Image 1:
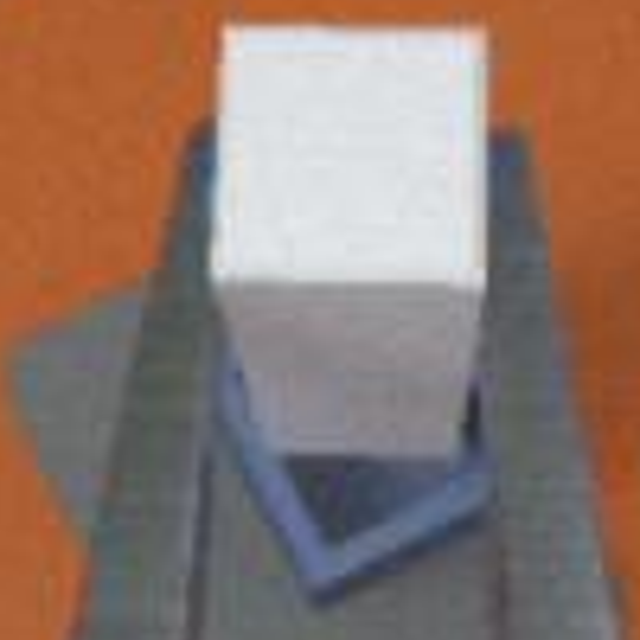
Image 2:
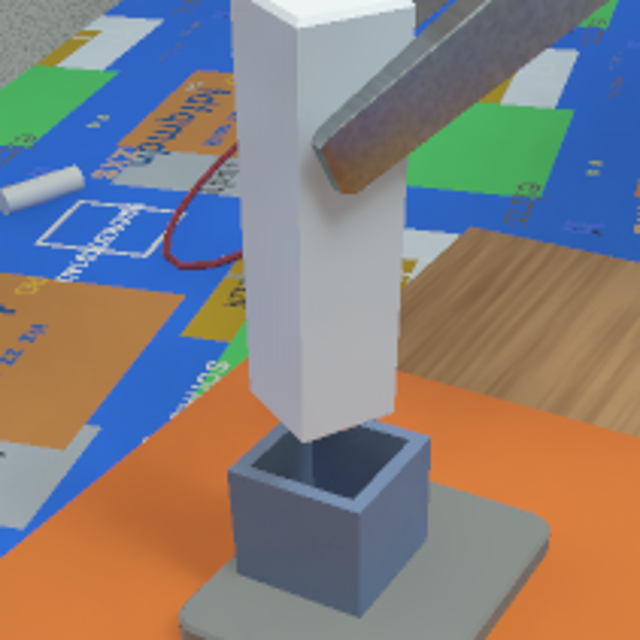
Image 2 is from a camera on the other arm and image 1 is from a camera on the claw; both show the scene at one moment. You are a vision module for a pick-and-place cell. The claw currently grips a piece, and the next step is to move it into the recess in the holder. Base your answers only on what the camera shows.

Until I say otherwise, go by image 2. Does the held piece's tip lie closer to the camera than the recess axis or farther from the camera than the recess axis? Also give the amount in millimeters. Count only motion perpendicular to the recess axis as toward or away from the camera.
Closer, 2.5 mm
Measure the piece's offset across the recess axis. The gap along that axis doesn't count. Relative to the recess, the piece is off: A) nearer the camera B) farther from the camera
A
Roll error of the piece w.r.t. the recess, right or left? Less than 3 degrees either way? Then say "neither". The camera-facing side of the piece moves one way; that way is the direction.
Left
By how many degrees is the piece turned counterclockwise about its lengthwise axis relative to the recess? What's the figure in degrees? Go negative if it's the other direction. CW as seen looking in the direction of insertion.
-29
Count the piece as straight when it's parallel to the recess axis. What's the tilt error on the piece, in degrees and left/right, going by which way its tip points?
2° left
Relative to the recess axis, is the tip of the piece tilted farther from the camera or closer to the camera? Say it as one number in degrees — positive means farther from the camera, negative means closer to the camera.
2
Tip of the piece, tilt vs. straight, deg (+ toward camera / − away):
-2°
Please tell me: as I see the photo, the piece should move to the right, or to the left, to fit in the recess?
To the right
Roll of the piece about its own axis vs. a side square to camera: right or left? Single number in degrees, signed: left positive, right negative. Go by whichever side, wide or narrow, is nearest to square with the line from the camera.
-31
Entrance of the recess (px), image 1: [371, 413]
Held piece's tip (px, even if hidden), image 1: [364, 366]
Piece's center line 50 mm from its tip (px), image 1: [356, 237]
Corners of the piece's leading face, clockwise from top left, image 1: [282, 284], [448, 287], [447, 450], [277, 446]
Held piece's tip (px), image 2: [321, 405]
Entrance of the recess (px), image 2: [330, 453]
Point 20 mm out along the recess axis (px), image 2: [328, 366]
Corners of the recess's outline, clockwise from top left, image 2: [249, 466], [310, 410], [410, 440], [353, 500]
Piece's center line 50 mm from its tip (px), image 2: [321, 148]
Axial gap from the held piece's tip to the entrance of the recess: 12.8 mm
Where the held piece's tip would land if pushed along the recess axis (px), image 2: [323, 460]
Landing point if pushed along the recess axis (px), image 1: [360, 391]
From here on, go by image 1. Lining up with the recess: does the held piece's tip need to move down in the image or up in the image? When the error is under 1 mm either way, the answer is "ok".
Down
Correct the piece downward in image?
Yes
